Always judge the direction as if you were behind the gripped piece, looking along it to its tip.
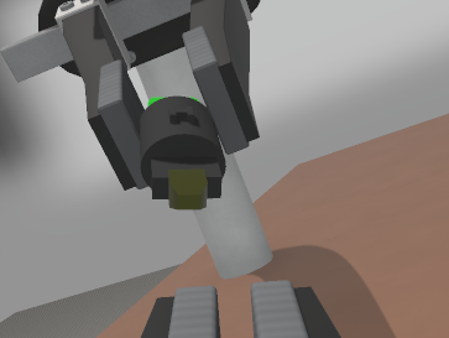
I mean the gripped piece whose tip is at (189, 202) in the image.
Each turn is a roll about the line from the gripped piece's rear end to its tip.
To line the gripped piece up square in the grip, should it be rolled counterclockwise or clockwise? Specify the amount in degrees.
Clockwise, 23 deg
